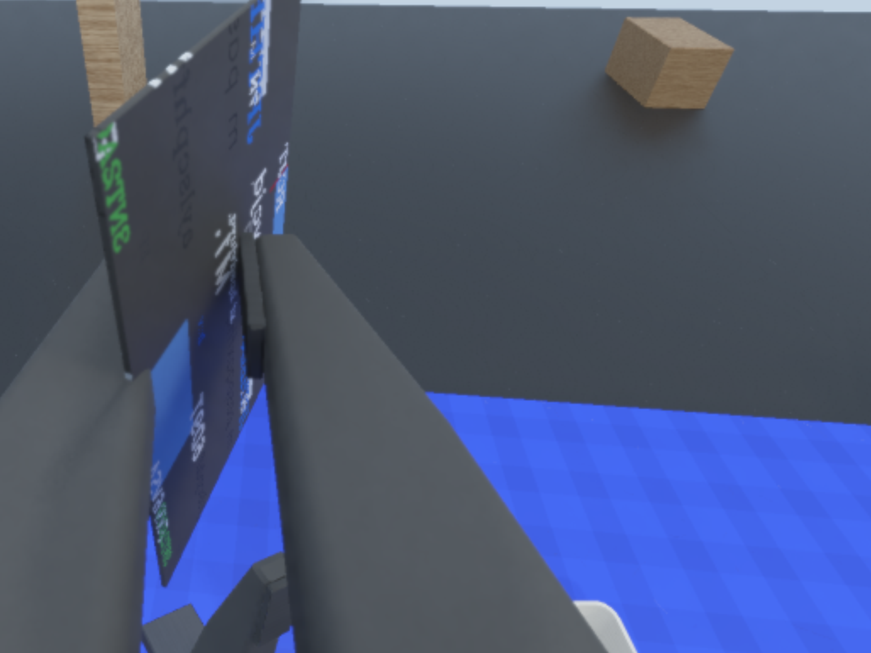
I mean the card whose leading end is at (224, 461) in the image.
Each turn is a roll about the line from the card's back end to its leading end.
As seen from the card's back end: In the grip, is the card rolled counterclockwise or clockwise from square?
clockwise

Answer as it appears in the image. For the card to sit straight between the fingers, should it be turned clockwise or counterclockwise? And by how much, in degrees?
25.1° counterclockwise

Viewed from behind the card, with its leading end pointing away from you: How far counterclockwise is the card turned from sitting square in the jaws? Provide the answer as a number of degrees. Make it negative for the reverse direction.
-25.1
